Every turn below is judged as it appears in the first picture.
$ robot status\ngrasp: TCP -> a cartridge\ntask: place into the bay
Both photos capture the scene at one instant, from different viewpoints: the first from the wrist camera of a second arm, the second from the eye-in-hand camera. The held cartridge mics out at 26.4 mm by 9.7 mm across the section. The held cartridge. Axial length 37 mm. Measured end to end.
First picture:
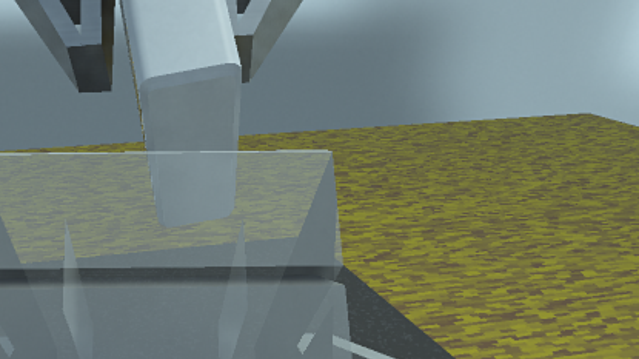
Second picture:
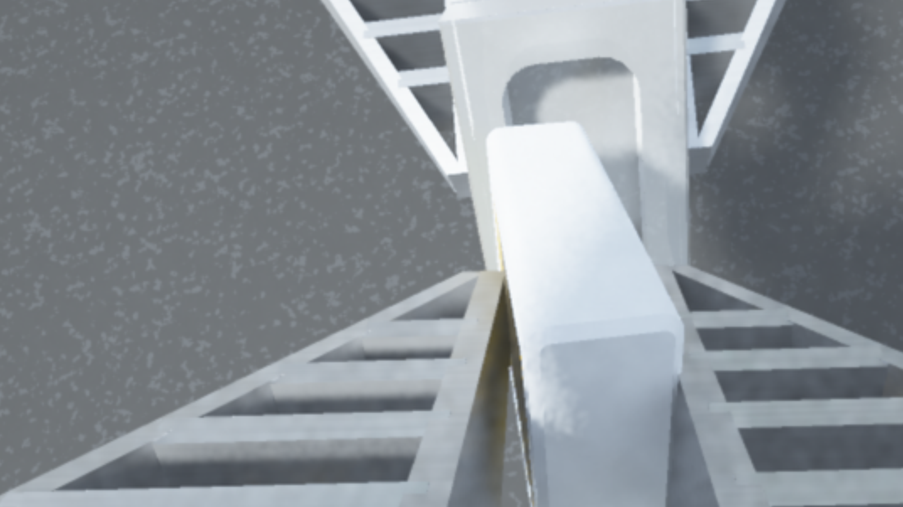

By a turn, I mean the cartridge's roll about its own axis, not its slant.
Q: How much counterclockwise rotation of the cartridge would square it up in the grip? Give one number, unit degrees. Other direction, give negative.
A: 0.0
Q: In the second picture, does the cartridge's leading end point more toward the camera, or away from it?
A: Away
